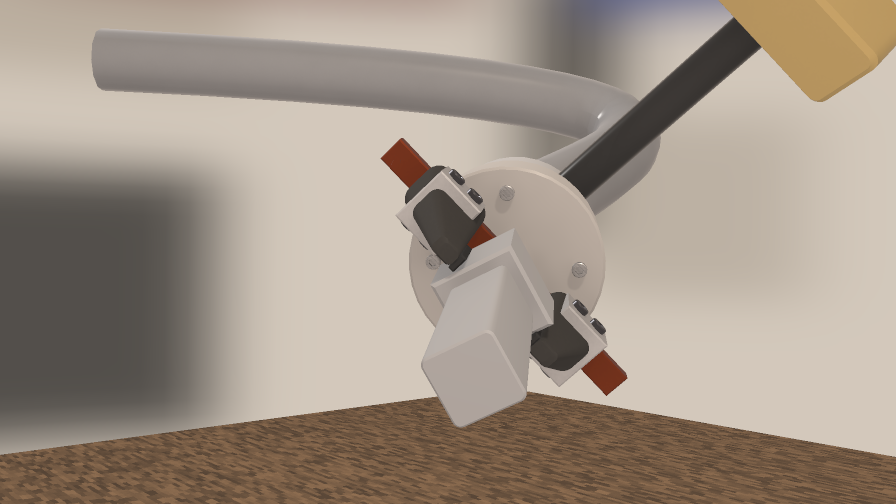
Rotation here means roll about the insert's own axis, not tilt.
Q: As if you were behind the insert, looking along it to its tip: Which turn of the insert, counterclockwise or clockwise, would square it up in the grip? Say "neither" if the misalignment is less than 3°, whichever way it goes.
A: clockwise
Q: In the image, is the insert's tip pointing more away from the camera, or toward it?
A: toward
